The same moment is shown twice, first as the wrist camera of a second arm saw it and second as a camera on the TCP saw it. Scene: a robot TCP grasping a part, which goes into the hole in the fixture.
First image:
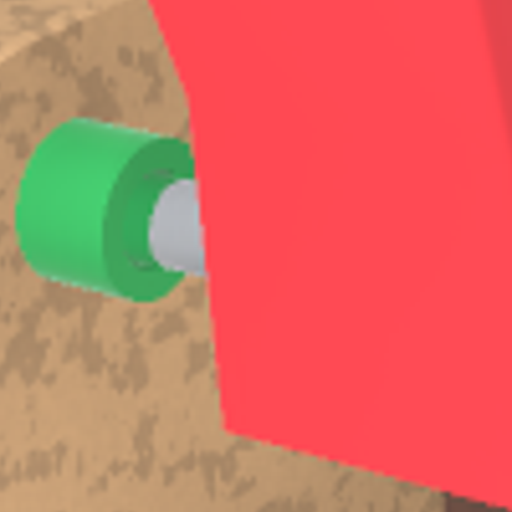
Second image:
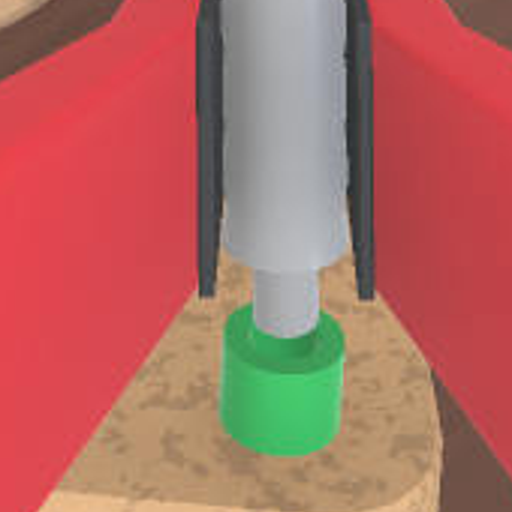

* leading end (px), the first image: [174, 223]
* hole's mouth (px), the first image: [156, 220]
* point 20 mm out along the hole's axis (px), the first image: [437, 286]
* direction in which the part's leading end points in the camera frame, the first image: [-0.86, -0.18, 0.47]
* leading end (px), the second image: [285, 319]
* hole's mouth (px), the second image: [284, 335]
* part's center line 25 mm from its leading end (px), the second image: [284, 14]
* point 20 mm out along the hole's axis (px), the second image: [301, 96]
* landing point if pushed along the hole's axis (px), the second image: [284, 335]
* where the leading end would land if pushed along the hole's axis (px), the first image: [156, 218]
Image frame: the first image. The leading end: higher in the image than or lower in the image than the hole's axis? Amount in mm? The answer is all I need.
higher, 0.1 mm
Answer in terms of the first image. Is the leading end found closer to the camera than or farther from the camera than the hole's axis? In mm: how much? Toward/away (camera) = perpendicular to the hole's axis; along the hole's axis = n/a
closer, 0.1 mm
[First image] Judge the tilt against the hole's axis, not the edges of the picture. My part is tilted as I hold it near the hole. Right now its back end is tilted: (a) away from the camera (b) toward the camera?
a
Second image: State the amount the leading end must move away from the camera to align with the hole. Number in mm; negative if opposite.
+0.1
